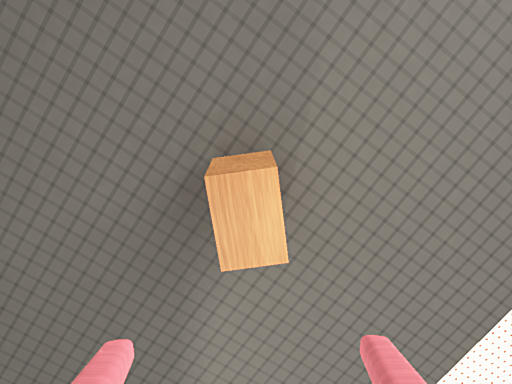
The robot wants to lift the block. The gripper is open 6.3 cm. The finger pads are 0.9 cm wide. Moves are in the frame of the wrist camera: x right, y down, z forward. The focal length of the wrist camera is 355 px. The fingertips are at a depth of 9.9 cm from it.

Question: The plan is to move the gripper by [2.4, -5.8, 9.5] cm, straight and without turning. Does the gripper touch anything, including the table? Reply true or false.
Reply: true
